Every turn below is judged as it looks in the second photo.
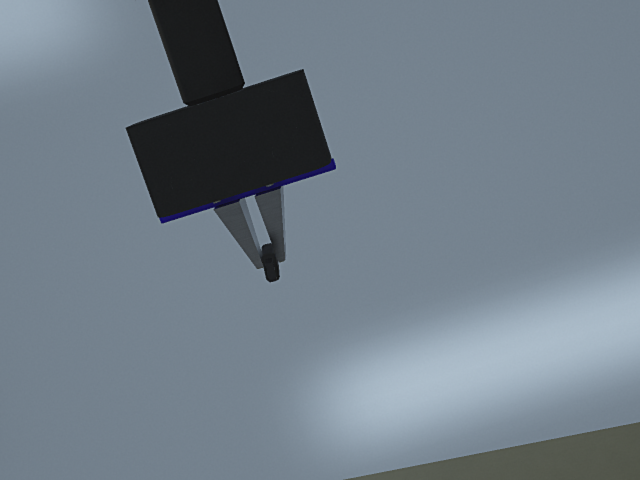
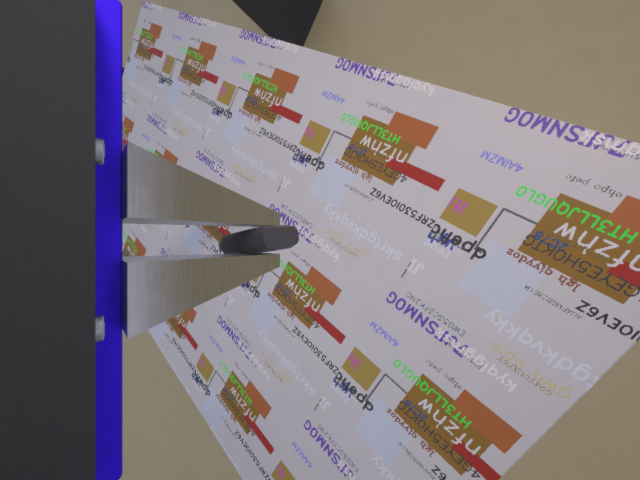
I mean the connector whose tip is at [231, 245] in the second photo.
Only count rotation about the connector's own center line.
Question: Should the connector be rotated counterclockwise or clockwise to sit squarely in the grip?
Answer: Clockwise

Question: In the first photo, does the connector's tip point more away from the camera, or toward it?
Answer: Toward

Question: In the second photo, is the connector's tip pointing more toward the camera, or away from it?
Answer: Away
